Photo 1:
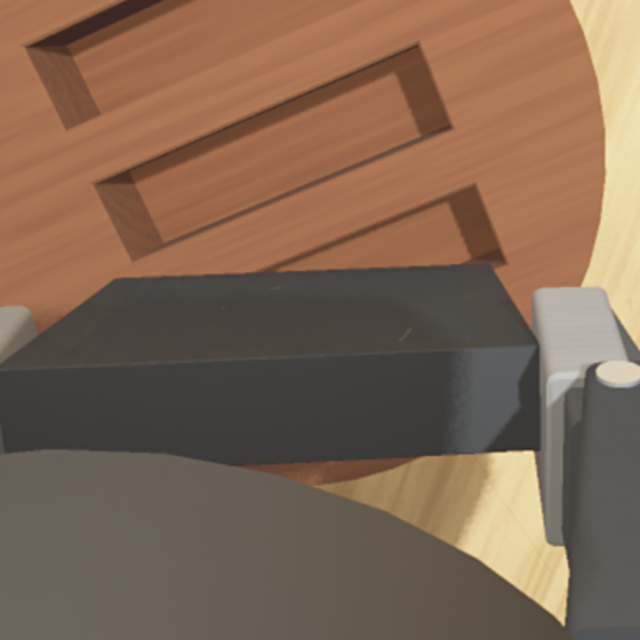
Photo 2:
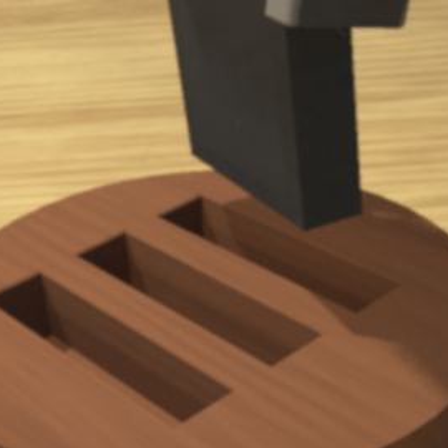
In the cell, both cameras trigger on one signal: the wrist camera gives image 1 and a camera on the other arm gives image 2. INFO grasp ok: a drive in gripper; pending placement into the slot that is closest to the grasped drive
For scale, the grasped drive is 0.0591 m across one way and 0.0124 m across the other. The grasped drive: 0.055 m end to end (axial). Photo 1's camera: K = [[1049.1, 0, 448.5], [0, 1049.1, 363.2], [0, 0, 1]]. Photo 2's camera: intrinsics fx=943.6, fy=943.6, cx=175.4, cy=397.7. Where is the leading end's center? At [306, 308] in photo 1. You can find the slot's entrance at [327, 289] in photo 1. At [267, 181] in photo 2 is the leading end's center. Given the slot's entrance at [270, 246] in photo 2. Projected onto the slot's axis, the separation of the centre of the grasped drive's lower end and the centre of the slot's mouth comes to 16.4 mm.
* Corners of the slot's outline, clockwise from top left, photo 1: [156, 313], [474, 185], [506, 265], [192, 385]
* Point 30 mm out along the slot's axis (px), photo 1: [291, 338]
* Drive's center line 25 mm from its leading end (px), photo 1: [295, 345]
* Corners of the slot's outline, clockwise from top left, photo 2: [157, 215], [201, 194], [401, 283], [356, 312]
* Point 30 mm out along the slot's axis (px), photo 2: [270, 118]
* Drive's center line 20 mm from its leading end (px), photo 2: [256, 87]
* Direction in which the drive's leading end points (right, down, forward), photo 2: [0.16, 0.84, 0.53]
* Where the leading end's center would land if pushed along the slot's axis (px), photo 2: [267, 248]
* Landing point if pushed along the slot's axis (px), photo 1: [325, 284]
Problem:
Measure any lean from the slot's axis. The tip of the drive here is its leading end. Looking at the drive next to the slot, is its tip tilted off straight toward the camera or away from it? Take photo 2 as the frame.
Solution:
Its tip is tilted off toward the camera.
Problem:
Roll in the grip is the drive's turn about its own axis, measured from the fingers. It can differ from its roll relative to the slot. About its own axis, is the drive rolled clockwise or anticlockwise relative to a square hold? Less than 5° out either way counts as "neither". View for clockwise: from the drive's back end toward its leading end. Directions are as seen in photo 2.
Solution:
neither
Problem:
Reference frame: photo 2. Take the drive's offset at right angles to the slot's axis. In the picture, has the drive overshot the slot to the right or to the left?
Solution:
It has overshot to the left.
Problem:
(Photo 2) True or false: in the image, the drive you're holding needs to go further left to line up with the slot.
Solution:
False
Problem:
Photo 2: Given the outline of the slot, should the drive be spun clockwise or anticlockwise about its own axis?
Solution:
Anticlockwise
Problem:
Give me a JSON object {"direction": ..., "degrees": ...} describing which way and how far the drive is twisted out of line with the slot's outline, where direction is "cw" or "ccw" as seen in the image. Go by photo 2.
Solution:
{"direction": "cw", "degrees": 20.7}
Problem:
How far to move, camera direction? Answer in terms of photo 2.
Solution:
1 mm away from the camera.
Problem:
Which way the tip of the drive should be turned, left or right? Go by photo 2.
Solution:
It should be turned to the left.
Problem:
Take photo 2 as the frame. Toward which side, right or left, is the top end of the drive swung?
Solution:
left
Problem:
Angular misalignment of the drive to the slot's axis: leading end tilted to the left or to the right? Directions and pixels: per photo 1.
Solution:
Left
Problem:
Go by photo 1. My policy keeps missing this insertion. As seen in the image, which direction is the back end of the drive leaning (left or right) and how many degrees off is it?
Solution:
Right, 7.9 degrees
